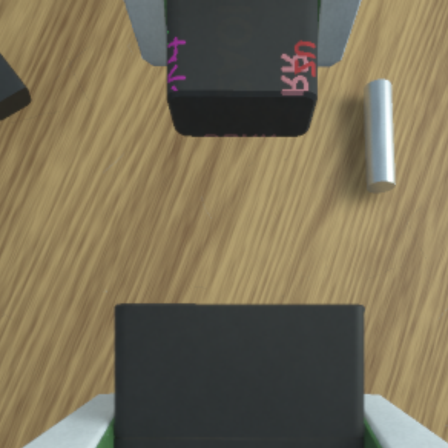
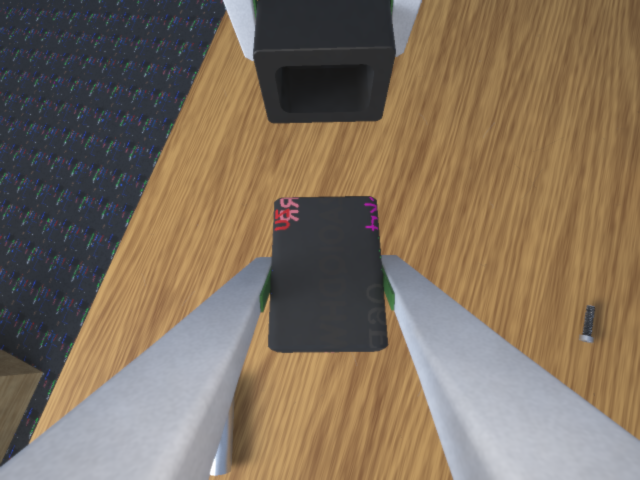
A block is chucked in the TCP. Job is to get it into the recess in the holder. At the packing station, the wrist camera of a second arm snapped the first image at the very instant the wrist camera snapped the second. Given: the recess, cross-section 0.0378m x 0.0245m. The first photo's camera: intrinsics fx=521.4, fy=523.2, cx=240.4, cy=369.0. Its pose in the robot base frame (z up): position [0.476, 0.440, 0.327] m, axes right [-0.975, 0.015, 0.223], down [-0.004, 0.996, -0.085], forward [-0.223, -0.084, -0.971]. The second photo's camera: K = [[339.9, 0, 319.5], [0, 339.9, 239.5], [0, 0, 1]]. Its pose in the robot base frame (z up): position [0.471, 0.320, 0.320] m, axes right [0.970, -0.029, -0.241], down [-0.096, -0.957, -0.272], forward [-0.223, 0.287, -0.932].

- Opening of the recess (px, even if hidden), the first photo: (239, 314)
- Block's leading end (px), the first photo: (241, 118)
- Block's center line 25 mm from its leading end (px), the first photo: (242, 18)
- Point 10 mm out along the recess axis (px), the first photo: (239, 271)
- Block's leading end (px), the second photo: (325, 210)
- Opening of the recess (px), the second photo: (324, 90)
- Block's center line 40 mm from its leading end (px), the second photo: (327, 320)
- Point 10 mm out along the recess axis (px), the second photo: (324, 110)
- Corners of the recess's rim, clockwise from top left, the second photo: (273, 66), (375, 63), (368, 111), (281, 113)
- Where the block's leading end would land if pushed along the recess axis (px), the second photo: (323, 104)
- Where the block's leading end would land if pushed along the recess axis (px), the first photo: (241, 317)
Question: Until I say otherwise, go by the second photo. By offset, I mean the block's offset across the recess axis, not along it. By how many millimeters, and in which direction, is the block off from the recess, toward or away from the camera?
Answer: 7.2 mm away from the camera
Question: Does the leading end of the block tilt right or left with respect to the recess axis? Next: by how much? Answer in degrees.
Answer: 0°
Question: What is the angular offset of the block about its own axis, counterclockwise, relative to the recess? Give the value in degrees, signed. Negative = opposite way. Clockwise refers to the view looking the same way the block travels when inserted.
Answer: 0
